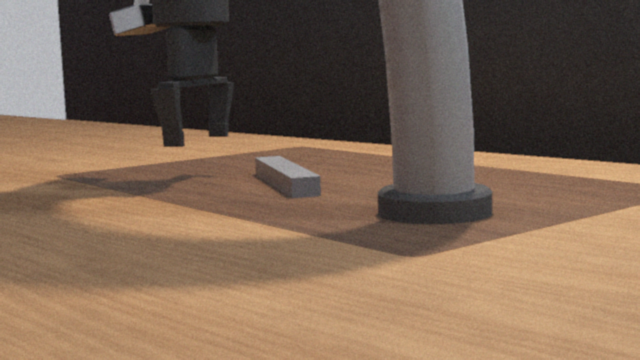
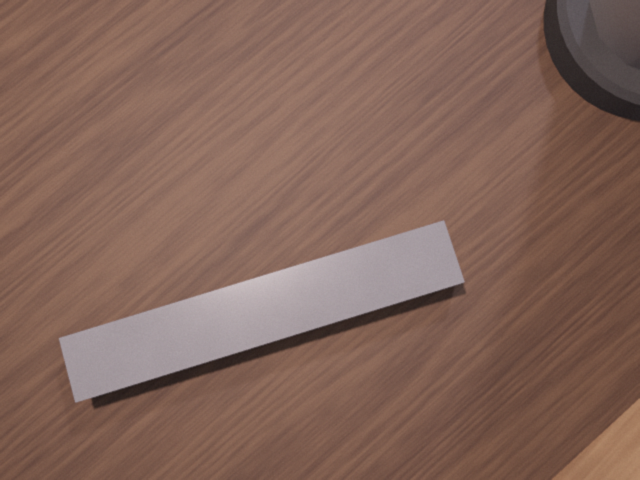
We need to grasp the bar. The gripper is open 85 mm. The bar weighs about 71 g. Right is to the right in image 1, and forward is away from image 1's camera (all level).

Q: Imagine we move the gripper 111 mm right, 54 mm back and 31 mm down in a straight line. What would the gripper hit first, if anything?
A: The bar
